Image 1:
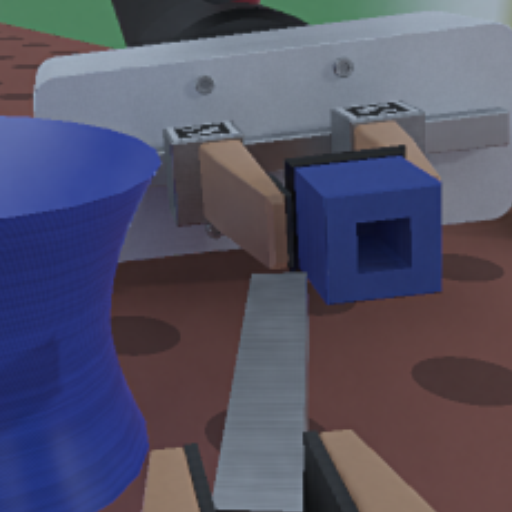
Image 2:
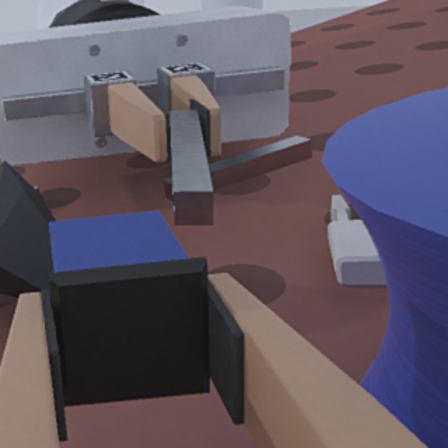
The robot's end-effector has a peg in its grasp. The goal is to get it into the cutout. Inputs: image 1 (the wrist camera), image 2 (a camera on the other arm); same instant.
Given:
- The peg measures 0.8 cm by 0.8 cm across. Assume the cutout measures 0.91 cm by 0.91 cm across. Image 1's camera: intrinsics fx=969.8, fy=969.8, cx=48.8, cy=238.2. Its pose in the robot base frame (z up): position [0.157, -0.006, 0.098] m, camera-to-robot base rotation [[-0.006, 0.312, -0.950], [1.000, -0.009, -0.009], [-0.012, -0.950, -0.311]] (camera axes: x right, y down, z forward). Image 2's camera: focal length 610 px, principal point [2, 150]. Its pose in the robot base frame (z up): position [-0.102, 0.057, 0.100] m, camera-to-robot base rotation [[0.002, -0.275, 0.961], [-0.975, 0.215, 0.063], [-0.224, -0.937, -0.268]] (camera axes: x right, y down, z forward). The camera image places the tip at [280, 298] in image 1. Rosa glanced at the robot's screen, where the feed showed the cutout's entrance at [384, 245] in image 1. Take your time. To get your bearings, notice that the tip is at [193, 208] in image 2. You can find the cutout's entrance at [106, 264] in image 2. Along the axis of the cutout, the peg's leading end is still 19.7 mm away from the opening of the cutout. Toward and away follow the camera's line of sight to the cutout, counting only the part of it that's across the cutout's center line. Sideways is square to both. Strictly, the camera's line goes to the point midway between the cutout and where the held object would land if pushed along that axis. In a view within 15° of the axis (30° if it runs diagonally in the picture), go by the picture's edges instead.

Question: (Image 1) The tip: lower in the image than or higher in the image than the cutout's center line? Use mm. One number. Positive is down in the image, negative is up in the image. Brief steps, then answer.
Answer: Tip at [280, 298], cutout at [384, 245]
Gap along the axis ≈ 19.7 mm
Pushed straight in, it lands at [254, 257]
Its miss has a component of 11.9 px down in the image
Scale that way ≈ 5.62 px/mm
Offset = 11.9 / 5.62 = 2.1 mm
=> +2.1
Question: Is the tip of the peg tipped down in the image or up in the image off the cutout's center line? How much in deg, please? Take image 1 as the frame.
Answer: 0°
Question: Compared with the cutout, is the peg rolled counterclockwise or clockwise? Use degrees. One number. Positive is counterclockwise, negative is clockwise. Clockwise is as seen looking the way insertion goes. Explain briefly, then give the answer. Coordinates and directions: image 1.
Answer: Across its tip, its midline runs from [253, 299] to [307, 297]
Matched to the cutout, that would run from [253, 299] to [307, 297]
So it's rolled about 0°
=> 0
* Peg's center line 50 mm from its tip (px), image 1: [265, 469]
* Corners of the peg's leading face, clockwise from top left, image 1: [251, 274], [306, 272], [309, 322], [254, 323]
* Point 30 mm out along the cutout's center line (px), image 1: [453, 310]
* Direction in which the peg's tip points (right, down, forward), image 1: [0.25, -0.30, 0.92]
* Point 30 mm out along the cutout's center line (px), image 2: [85, 203]
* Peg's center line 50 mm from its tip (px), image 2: [185, 136]
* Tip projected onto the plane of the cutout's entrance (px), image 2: [225, 249]
